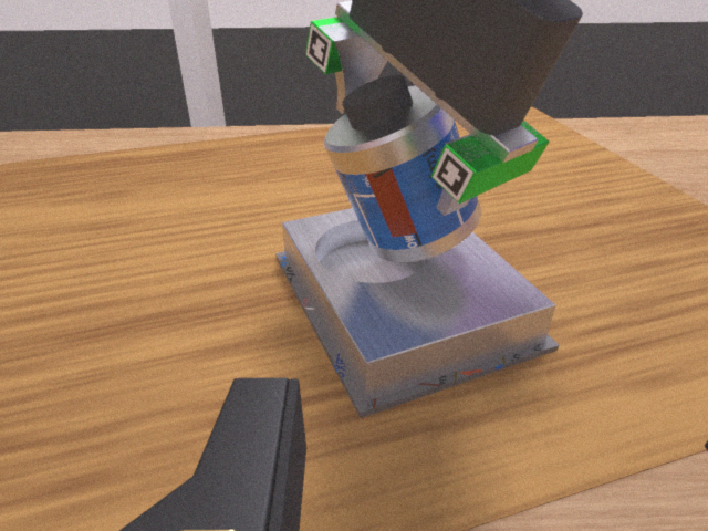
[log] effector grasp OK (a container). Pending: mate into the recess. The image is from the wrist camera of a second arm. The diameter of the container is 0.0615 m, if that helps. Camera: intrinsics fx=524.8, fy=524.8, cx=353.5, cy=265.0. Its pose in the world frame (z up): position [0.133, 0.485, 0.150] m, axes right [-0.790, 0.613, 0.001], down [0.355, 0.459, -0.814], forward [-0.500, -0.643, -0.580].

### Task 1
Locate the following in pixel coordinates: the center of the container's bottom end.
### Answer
(425, 228)
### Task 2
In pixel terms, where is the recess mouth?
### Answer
(372, 248)
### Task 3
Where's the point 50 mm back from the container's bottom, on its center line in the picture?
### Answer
(394, 145)
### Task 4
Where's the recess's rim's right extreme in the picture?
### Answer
(429, 251)
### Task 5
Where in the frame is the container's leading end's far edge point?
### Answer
(424, 201)
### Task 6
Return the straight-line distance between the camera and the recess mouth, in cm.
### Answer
29.5 cm
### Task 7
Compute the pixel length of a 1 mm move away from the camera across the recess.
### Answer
1.0
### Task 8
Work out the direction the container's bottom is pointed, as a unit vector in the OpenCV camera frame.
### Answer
[0.38, 0.76, 0.53]
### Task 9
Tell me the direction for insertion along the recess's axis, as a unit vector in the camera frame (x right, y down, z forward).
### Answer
[0.00, 0.81, 0.58]
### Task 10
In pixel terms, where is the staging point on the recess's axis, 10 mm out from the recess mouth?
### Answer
(372, 233)
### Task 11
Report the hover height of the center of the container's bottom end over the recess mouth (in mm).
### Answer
17 mm
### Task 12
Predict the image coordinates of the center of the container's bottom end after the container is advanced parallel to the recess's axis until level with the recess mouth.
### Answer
(422, 253)
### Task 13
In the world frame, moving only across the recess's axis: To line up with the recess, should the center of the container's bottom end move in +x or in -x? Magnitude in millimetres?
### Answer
+x, 19 mm
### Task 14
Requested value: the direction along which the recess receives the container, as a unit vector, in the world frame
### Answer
[0.00, 0.00, -1.00]
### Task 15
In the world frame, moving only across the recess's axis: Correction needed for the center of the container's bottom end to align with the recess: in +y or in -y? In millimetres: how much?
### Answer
-y, 21 mm
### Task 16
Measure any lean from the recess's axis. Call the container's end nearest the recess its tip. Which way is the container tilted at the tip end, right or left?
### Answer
Right
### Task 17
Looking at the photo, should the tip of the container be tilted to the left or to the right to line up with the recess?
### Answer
To the left.
